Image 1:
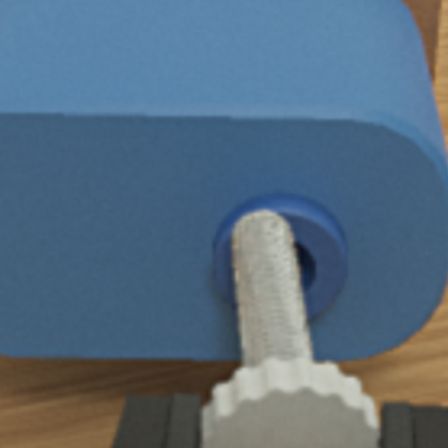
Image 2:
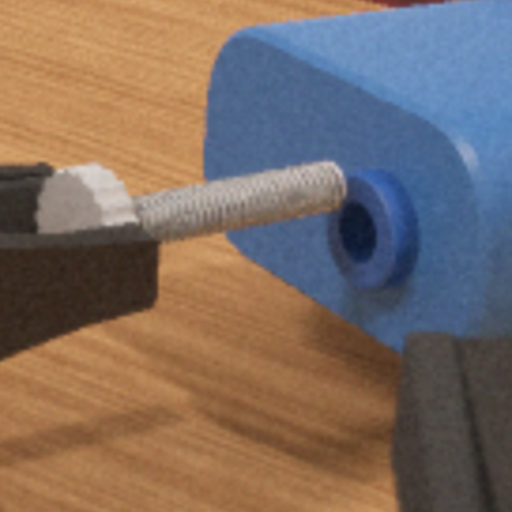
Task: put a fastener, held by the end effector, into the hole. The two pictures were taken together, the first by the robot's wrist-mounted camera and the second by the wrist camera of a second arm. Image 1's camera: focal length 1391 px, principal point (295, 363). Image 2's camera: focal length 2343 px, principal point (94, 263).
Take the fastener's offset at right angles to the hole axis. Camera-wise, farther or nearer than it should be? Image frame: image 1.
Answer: Nearer
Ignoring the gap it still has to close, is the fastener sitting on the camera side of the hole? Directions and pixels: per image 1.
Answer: Yes
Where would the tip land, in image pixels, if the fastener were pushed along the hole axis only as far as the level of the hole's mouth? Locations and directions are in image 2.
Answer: (351, 182)
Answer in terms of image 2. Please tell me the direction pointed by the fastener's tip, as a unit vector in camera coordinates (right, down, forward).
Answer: [0.83, -0.17, 0.53]
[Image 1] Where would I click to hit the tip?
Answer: (261, 236)
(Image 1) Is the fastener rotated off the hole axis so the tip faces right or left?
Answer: Left
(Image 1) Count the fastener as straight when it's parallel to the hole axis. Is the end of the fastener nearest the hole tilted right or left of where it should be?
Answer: left
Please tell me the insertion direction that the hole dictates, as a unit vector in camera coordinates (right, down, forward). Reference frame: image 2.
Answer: [0.87, -0.15, 0.47]
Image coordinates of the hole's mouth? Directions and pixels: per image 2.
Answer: (357, 233)
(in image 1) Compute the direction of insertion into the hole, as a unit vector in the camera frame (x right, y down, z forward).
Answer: [-0.01, -0.57, 0.82]
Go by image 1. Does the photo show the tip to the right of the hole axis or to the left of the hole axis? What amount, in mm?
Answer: Left, 2 mm
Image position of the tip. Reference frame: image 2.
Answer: (330, 185)
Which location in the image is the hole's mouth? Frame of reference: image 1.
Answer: (280, 270)
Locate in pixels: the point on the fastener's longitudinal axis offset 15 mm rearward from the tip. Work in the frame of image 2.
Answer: (226, 205)
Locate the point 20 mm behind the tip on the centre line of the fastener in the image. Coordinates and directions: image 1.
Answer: (276, 349)
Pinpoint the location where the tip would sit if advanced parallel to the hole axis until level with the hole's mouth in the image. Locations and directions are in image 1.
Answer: (261, 221)
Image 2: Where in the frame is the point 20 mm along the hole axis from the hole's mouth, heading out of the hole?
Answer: (212, 258)
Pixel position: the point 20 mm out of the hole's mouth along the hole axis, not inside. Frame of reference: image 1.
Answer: (281, 383)
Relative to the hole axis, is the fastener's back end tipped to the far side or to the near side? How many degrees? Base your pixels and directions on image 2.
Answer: Near side, 4°
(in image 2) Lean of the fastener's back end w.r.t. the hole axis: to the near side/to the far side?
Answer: Near side
